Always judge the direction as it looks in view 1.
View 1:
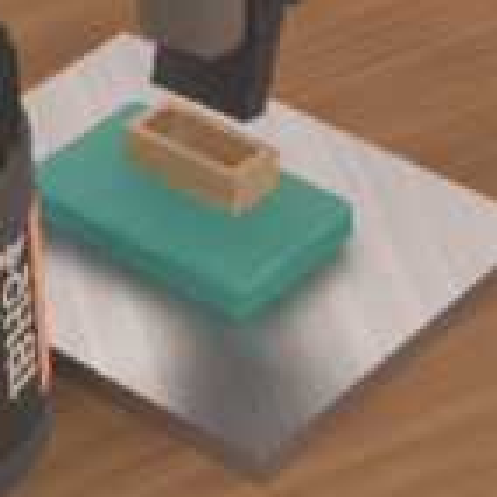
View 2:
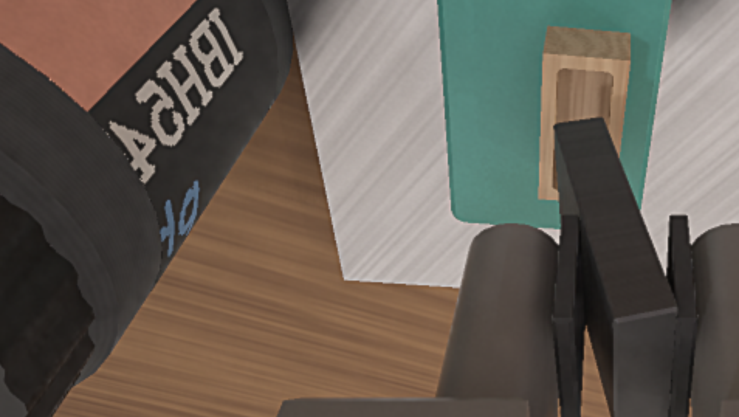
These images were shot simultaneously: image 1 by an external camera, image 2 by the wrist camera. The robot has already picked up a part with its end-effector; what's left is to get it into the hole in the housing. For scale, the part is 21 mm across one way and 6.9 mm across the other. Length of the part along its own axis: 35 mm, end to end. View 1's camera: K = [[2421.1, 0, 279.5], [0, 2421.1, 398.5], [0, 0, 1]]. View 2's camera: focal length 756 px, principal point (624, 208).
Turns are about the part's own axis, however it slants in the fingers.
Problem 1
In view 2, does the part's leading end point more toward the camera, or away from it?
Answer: Away
